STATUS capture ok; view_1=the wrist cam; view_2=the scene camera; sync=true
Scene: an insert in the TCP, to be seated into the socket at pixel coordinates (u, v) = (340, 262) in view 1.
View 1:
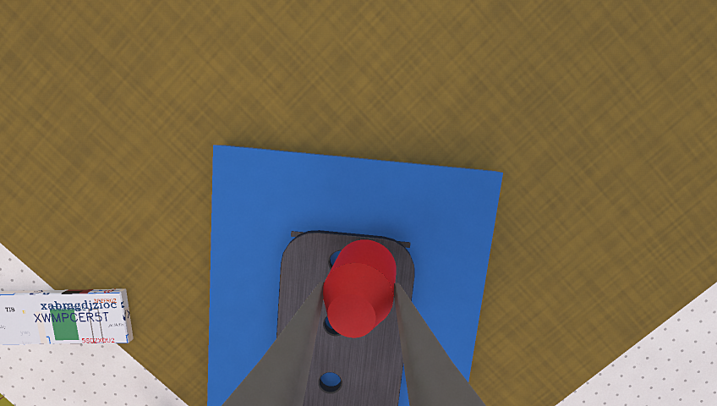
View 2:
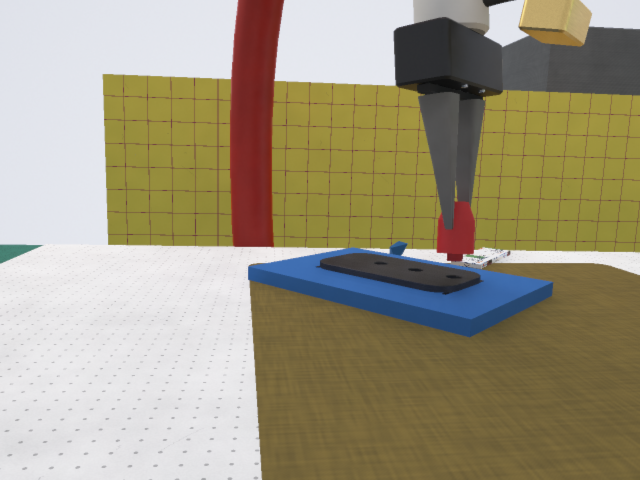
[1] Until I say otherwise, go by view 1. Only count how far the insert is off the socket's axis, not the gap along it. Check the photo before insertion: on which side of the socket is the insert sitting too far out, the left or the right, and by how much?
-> The right, 13 mm

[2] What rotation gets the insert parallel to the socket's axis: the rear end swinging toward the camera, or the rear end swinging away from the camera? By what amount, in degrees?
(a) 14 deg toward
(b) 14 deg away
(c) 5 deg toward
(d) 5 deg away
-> c

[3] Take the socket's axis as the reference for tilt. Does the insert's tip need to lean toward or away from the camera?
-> It needs to lean away from the camera.

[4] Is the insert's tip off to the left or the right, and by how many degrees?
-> The right, 7°

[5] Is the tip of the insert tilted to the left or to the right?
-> The tip is tilted to the right.

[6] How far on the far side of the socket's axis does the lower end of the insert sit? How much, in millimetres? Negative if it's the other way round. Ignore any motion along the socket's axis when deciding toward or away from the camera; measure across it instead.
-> -6

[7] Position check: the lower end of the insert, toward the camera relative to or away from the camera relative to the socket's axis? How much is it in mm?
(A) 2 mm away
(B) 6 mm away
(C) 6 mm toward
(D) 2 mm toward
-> C

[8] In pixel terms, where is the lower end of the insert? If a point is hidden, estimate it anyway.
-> (367, 263)

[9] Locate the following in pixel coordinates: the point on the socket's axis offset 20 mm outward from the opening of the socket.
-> (338, 276)

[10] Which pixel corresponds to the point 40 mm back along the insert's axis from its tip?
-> (354, 307)

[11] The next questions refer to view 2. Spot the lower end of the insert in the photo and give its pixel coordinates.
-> (454, 261)

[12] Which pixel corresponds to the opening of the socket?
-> (453, 276)

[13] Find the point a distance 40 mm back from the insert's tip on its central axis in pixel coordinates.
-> (457, 209)

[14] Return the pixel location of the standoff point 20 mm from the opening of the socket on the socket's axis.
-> (455, 252)

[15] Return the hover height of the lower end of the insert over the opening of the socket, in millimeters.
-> 16 mm

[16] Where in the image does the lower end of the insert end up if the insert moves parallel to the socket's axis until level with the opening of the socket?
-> (453, 280)

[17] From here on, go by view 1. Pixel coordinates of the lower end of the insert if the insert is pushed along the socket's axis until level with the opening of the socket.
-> (367, 252)
